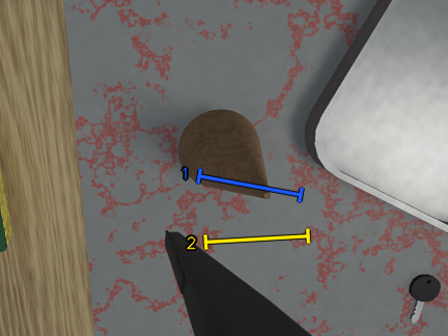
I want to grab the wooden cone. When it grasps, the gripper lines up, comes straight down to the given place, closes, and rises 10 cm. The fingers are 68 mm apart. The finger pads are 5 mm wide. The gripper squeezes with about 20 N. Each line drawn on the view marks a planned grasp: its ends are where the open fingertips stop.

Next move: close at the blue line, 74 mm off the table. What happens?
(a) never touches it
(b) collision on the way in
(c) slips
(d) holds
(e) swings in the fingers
d
